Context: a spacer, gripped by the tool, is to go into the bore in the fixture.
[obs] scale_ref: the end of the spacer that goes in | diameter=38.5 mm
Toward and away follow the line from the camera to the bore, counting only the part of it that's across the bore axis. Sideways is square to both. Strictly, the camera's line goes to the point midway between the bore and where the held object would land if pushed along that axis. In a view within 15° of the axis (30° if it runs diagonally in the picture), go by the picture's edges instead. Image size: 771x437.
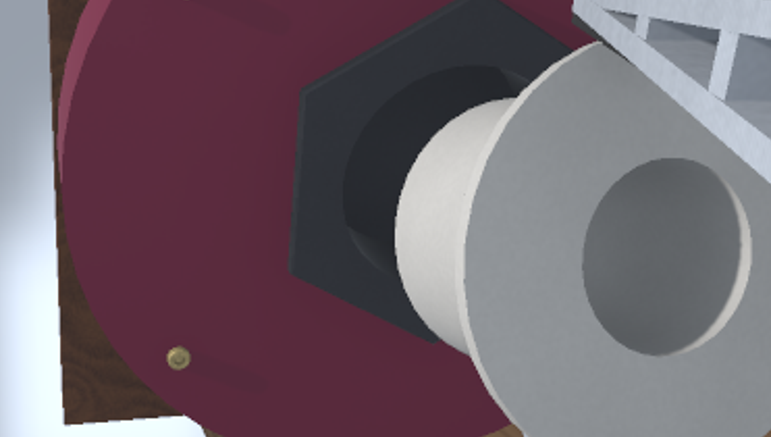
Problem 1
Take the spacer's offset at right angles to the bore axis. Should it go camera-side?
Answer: No.
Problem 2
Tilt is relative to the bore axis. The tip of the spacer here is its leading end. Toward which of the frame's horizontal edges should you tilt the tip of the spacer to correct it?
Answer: Toward the top edge
